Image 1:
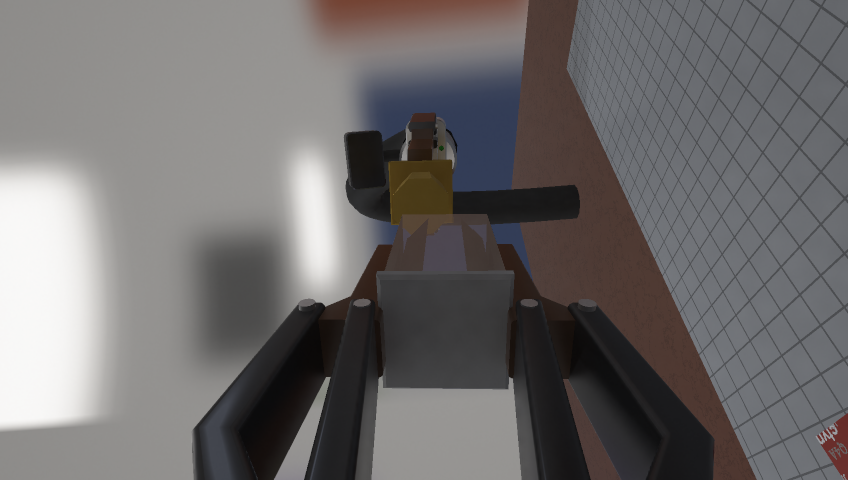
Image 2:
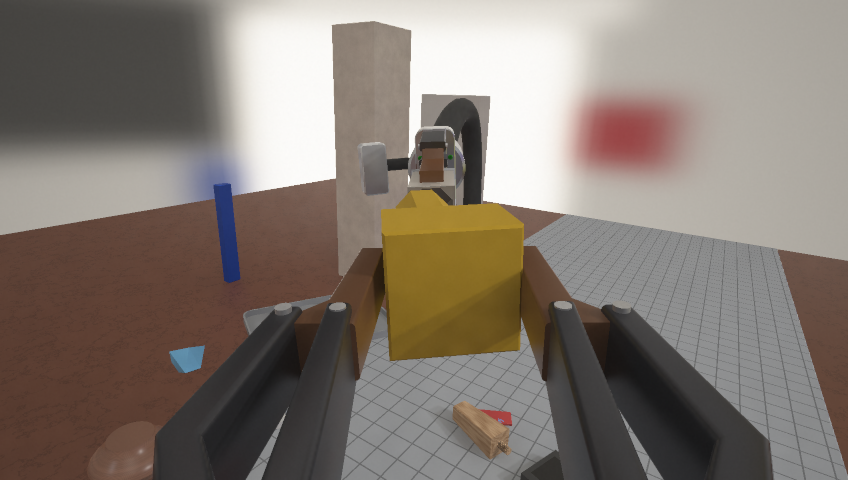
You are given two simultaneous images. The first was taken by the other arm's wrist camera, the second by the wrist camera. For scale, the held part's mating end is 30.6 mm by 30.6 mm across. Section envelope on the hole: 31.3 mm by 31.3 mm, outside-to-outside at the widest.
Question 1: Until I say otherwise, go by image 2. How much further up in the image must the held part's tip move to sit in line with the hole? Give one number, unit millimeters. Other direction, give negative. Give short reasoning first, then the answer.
Tip at [422, 215], hole at [431, 209]
Gap along the axis ≈ 61.5 mm
Pushed straight in, it lands at [426, 192]
Its miss has a component of 17.0 px up in the image
Scale that way ≈ 1.33 px/mm
Offset = 17.0 / 1.33 = 12.8 mm
So: -12.8

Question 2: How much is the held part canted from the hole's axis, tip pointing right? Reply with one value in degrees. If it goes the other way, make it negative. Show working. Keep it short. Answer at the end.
Tip at [422, 215]
50 mm back along its center line: [431, 238]
If it were straight, that would be at [416, 244]
The difference has a component of 14.8 px right
At about 2.06 px/mm, that's 14.8 / 2.06 = 7.2 mm
Its back end leans asin(7.2 / 50) = 8° that way, so its tip points left
So: -8

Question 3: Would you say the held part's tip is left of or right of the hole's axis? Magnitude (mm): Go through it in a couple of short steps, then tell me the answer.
Tip at [422, 215], hole at [431, 209]
Gap along the axis ≈ 61.5 mm
Pushed straight in, it lands at [426, 192]
Its miss has a component of 5.6 px left
Scale that way ≈ 1.37 px/mm
Offset = 5.6 / 1.37 = 4.1 mm
So: left, 4.1 mm

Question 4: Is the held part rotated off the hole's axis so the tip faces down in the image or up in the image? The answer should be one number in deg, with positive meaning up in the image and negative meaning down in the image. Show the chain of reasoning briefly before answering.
Tip at [422, 215]
50 mm back along its center line: [431, 238]
If it were straight, that would be at [416, 244]
The difference has a component of 5.3 px up in the image
At about 1.94 px/mm, that's 5.3 / 1.94 = 2.7 mm
Its back end leans asin(2.7 / 50) = 3° that way, so its tip points down in the image
So: -3
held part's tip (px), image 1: [420, 206]
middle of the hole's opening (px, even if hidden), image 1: [444, 253]
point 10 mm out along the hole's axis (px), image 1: [444, 245]
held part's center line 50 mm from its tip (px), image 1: [421, 197]
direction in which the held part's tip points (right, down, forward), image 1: [0.00, 0.19, -0.98]
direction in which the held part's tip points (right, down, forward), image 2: [-0.10, -0.28, 0.96]
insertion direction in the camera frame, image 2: [0.05, -0.33, 0.94]
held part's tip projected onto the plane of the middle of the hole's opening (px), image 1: [413, 245]
